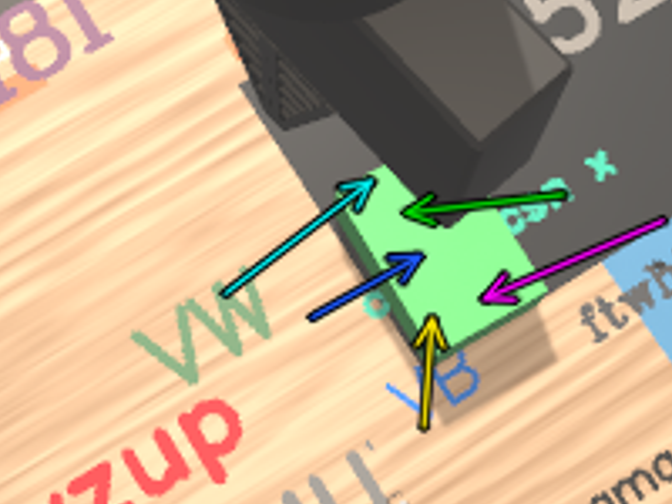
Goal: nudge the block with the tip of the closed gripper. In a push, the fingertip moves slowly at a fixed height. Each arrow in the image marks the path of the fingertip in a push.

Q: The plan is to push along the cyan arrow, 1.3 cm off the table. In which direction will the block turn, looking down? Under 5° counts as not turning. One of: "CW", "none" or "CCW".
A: CW
